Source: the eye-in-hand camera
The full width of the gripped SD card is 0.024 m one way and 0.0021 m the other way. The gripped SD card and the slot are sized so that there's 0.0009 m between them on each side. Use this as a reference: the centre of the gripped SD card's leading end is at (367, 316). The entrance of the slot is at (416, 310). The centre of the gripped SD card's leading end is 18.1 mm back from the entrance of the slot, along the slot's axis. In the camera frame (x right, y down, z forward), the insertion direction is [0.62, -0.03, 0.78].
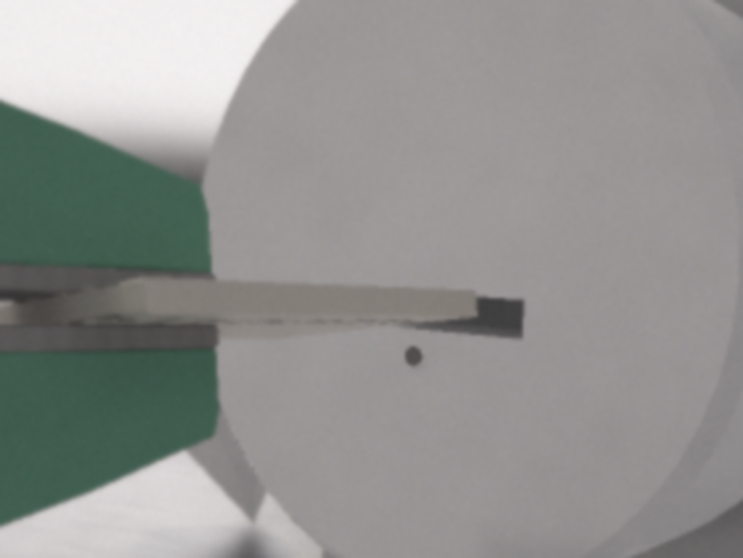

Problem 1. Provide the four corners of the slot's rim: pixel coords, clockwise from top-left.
(324, 285), (524, 299), (522, 339), (322, 320)

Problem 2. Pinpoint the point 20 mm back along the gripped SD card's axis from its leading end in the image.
(182, 315)

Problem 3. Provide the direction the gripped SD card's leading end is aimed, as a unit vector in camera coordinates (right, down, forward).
[0.67, -0.01, 0.74]

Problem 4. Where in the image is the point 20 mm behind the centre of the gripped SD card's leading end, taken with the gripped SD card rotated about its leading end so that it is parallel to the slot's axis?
(194, 322)

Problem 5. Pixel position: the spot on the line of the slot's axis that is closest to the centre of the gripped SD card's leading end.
(299, 313)

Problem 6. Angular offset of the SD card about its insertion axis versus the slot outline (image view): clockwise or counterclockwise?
counterclockwise

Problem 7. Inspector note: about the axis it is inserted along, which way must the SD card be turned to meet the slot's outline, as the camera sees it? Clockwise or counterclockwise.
clockwise

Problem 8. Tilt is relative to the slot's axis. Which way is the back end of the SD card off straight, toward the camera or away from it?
Away from the camera, by 4°.

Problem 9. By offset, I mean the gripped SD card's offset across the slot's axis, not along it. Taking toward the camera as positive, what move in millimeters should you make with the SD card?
-8.0 mm

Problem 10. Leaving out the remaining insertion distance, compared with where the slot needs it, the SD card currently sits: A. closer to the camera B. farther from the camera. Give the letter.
A

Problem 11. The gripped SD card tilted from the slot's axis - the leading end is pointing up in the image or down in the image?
down
